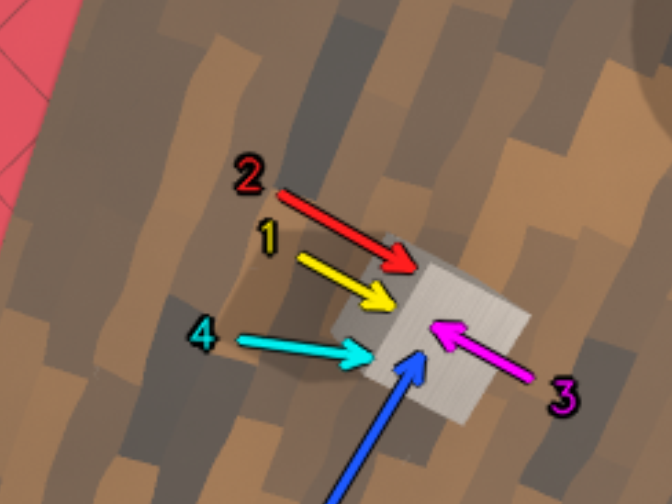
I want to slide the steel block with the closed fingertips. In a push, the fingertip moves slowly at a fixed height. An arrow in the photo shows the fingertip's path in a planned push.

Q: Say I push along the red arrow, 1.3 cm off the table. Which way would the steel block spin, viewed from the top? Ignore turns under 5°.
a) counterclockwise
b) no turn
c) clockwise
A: c
